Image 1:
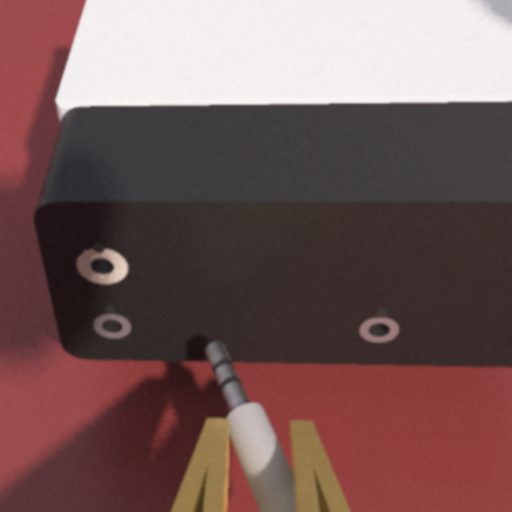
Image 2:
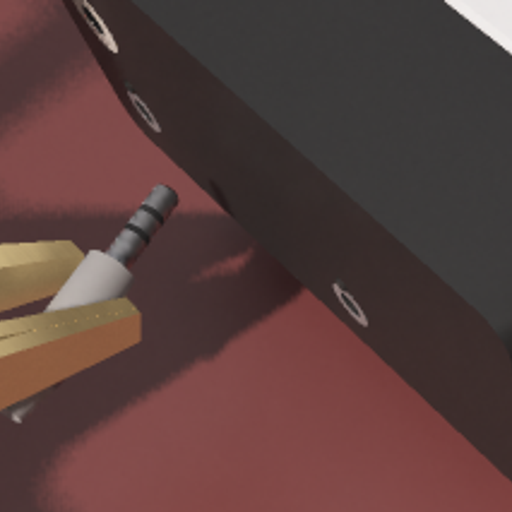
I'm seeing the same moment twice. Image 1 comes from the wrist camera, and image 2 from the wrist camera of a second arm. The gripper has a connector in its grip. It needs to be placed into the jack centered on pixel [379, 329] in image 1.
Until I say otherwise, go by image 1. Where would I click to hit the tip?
(213, 346)

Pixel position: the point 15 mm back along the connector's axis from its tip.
(246, 422)

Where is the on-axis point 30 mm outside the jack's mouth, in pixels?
(408, 503)

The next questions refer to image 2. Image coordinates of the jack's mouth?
(350, 304)

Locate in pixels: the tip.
(169, 191)

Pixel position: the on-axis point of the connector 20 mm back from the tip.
(86, 302)

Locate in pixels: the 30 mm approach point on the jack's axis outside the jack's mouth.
(172, 444)

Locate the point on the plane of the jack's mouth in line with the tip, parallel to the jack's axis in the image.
(210, 162)

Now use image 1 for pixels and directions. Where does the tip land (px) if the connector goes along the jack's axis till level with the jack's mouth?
(214, 311)

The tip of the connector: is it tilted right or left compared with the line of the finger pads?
Left

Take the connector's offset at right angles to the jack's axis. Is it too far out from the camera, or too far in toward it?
Too far in toward the camera, 6.0 mm.

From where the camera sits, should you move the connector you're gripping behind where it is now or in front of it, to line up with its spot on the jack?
Behind

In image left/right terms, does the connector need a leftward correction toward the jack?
No

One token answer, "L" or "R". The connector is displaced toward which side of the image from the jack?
L

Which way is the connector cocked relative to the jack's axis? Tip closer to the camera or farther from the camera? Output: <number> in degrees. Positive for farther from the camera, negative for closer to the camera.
0.3

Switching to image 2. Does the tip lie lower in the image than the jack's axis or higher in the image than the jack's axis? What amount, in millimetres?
25.0 mm higher

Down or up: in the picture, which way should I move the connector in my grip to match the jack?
down
